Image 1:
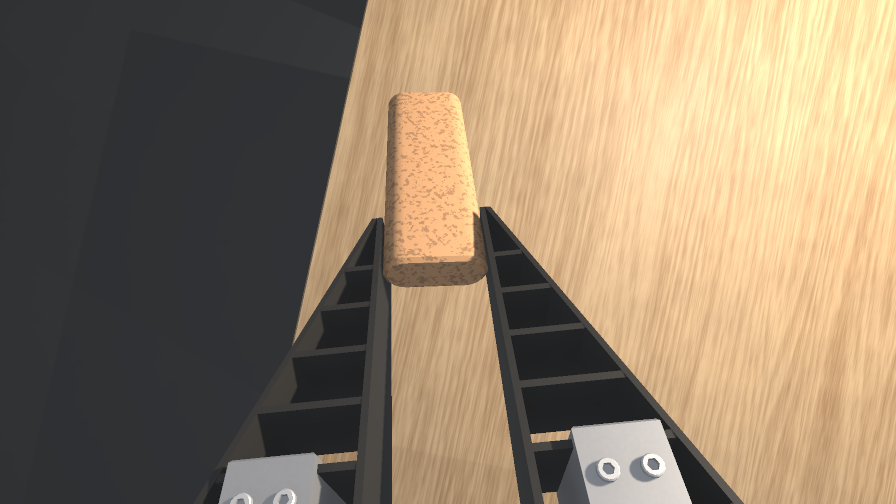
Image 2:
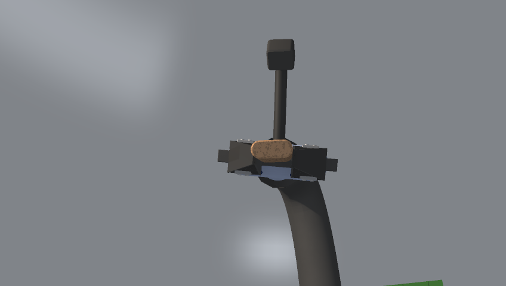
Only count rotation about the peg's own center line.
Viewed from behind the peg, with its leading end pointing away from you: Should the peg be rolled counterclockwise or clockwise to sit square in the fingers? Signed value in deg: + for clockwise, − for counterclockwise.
-6

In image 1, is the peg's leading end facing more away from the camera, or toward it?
away
